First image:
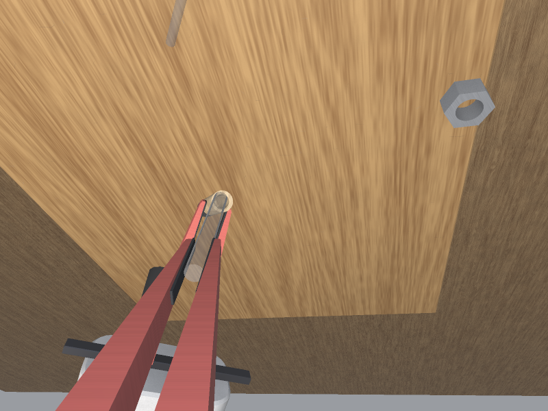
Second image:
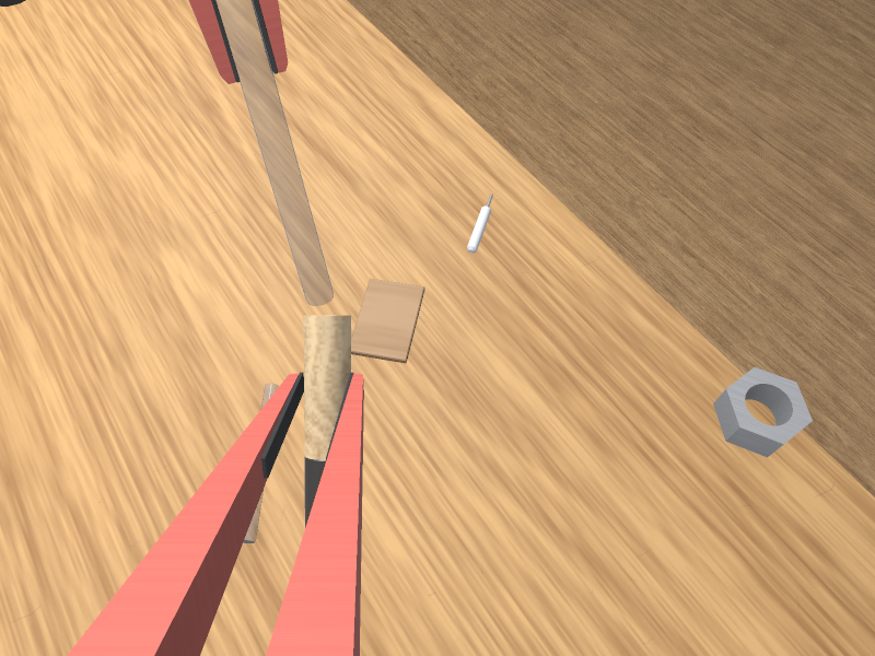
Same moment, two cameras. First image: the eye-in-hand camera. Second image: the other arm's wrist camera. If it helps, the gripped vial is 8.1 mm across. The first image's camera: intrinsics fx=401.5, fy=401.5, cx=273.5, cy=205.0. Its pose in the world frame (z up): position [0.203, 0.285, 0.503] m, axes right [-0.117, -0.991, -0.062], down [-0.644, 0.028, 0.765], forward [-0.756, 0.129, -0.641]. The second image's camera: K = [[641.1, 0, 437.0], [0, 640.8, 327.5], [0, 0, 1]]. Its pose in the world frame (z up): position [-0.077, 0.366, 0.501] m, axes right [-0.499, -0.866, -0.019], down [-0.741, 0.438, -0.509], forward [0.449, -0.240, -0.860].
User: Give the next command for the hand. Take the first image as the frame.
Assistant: Tilt the gripped vial's rear end 16.2° to the right and 25.6° toward the top of the picture, pivoting on its tip. Shift the gripped vial 1.7 mm to the right and 1.8 mm toward the bottom of the picture. Then push it straight in.
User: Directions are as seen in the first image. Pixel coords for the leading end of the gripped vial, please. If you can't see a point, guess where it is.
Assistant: (220,197)
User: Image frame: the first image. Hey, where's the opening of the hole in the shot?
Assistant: (222,201)
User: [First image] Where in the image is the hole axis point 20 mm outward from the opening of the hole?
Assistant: (228,198)
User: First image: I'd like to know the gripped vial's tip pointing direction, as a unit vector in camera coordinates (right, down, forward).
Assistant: [0.00, -0.36, 0.93]
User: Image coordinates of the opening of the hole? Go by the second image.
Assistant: (327,315)
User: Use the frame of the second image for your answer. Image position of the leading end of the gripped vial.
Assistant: (320,299)
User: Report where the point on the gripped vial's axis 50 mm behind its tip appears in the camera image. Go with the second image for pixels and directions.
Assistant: (270,124)
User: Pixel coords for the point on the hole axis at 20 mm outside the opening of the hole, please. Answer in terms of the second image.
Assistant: (327,245)
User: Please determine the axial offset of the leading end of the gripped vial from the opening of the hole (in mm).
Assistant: 4.5 mm
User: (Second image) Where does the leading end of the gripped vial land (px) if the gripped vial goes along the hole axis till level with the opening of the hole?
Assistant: (320,315)
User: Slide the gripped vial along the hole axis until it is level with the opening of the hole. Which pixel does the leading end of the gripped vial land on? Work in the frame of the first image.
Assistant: (219,198)
